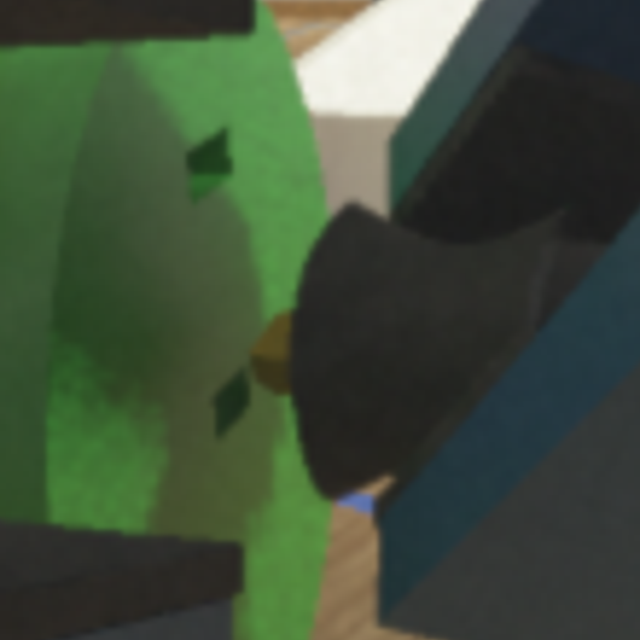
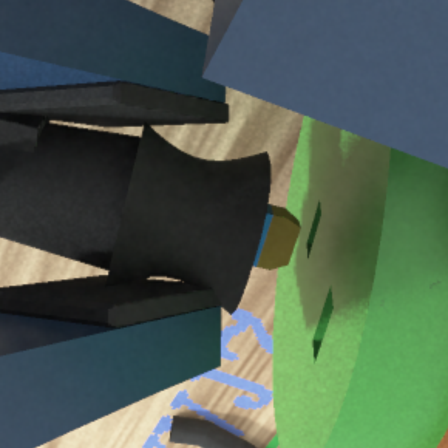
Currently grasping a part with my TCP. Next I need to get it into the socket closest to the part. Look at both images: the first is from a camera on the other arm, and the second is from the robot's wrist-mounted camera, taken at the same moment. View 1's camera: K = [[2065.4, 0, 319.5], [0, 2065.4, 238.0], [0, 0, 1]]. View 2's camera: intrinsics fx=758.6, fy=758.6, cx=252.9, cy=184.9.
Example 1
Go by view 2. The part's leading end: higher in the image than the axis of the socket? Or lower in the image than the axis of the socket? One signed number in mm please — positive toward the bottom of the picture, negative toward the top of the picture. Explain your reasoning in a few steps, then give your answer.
Tip at x=293, y=242, socket at x=313, y=229
Gap along the axis ≈ 2.5 mm
Pushed straight in, it lands at x=317, y=246
Its miss has a component of 16.0 px toward the bottom of the picture
Scale that way ≈ 9.37 px/mm
Offset = 16.0 / 9.37 = 1.7 mm
Answer: 1.7
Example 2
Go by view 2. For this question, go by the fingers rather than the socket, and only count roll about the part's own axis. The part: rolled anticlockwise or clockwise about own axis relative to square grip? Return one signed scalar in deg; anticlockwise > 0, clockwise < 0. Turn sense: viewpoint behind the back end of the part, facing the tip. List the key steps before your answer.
Across its tip, its midline runs from x=287, y=260 to x=299, y=224
Square in the fingers, that would run from x=288, y=263 to x=298, y=221
So it's rolled about 24° clockwise
Answer: -24
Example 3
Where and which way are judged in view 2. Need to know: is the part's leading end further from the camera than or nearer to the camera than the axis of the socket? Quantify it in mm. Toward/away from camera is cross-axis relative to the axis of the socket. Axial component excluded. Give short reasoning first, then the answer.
View 2: tip at x=293, y=242, socket at x=313, y=229
View 1: tip at x=264, y=347, socket at x=232, y=401
Let g be the gap along the axis, d the offset away from view 2's camera, and s the offset downward in view 2
s ≈ 1.7 mm
In view 2 it looks 1.9 mm out along the axis: 0.98 g + 0.19 d = 1.9
In view 1 it looks -3.2 mm across the axis (down is positive): 0.53 d - 0.85 s = -3.2
Solving: g = 2.6 mm, d = -3.3 mm
Answer: 3.3 mm nearer
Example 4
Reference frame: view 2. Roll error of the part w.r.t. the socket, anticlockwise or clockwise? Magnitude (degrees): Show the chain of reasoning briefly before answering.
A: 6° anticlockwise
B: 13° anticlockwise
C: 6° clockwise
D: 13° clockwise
Across its tip, its midline runs from x=287, y=260 to x=299, y=224
Matched to the socket, that would run from x=287, y=258 to x=300, y=226
So it's rolled about 13° anticlockwise
Answer: B
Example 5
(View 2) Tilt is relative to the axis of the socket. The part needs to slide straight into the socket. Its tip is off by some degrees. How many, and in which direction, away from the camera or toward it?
4 degrees, away from the camera.
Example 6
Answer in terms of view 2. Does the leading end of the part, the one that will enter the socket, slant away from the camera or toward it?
away
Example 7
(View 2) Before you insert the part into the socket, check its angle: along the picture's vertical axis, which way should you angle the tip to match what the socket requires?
Up
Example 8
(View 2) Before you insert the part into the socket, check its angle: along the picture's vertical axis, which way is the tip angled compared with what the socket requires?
Down
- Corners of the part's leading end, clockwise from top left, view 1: x=275, y=314, x=281, y=341, x=253, y=381, x=248, y=353
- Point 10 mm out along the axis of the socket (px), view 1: x=398, y=404
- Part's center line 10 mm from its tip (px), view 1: x=429, y=354
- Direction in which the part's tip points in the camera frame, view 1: [-0.93, -0.02, 0.37]
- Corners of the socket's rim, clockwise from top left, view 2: x=319, y=198, x=321, y=214, x=307, y=259, x=306, y=243
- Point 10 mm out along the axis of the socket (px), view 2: x=223, y=215
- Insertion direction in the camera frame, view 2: [0.98, 0.15, 0.10]
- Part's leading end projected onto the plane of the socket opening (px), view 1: x=223, y=346
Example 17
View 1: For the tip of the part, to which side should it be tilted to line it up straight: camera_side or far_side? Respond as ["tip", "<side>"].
["tip", "camera_side"]
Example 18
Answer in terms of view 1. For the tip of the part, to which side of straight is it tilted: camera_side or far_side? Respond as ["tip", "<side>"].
["tip", "far_side"]
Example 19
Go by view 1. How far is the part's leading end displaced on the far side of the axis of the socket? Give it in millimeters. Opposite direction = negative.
-1.8
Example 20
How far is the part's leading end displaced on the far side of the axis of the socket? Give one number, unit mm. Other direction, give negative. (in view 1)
-1.8
